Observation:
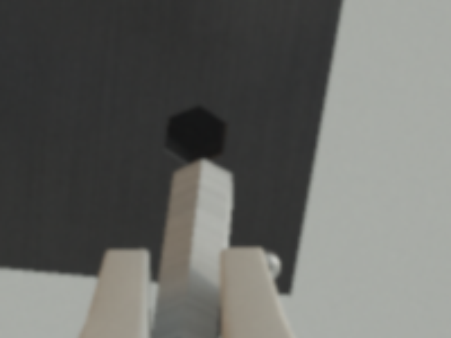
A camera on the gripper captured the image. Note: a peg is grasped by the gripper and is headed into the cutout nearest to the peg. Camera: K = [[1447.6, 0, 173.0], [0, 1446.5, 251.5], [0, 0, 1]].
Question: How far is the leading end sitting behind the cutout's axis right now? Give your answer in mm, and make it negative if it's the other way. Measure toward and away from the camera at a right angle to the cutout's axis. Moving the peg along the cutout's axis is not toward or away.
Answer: -6
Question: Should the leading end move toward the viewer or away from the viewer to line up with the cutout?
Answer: away
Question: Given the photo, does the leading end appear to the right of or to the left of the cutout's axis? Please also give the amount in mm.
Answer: 1 mm right
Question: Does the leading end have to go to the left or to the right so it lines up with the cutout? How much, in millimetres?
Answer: 1 mm left
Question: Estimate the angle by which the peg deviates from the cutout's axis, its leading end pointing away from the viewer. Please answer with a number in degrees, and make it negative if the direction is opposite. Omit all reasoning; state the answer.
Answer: -8
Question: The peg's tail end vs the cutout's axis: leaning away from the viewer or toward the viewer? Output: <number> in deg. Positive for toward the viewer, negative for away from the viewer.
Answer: -8
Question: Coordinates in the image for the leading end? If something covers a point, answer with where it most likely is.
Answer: (203, 185)
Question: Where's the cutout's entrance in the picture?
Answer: (195, 136)
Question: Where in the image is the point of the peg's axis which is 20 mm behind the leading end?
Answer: (192, 277)
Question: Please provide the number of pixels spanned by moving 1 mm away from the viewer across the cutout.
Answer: 5.8
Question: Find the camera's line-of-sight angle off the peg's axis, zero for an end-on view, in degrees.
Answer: 36
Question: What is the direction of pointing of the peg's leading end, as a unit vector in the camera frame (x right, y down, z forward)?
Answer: [0.08, -0.61, 0.79]
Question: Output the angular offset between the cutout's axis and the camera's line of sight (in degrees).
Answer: 25
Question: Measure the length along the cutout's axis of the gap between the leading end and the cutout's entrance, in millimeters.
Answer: 28
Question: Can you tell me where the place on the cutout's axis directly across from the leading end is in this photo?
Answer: (198, 222)
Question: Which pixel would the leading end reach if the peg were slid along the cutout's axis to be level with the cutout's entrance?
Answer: (199, 102)
